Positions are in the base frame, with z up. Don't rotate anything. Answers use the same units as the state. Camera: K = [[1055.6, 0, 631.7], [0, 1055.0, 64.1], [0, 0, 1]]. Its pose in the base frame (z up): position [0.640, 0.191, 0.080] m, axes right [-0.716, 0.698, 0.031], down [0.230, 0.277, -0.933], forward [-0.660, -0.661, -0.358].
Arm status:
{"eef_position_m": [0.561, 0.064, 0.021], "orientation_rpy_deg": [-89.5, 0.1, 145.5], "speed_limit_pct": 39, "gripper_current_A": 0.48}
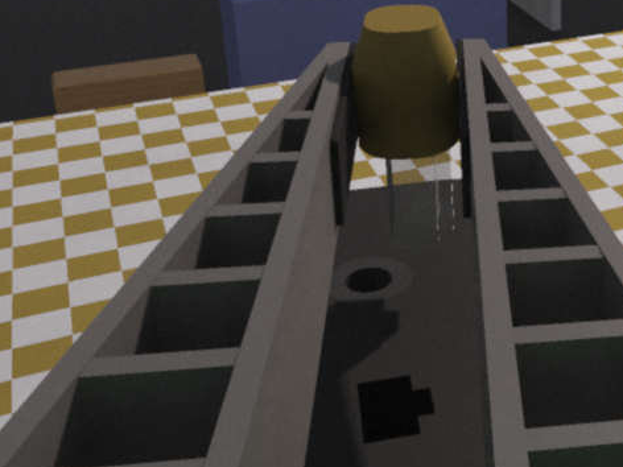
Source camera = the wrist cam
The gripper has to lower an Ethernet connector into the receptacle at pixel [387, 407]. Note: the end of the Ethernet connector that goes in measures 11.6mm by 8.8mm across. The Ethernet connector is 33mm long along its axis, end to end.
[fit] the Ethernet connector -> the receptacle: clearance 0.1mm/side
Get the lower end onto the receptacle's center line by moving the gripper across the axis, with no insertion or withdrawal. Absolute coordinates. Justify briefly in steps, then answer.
Now at [0.561, 0.064, 0.021]
Move by [0.019, 0.022, 0.000]
x: 0.561 + 0.019 = 0.580
y: 0.064 + 0.022 = 0.086
z: 0.021 + 0.000 = 0.021
Answer: [0.580, 0.086, 0.021]
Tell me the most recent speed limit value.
39%
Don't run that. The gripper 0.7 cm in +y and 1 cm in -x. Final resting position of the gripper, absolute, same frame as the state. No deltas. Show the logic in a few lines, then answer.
Now at [0.561, 0.064, 0.021]
Move by [-0.010, 0.007, 0.000]
x: 0.561 - 0.010 = 0.551
y: 0.064 + 0.007 = 0.071
z: 0.021 + 0.000 = 0.021
Answer: [0.551, 0.071, 0.021]
